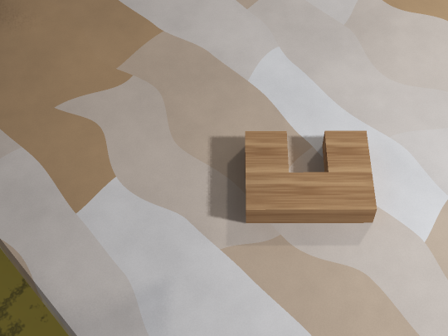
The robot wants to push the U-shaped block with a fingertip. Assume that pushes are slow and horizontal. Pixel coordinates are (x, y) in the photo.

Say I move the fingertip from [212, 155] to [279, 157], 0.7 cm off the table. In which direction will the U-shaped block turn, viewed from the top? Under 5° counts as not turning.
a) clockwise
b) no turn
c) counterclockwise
a
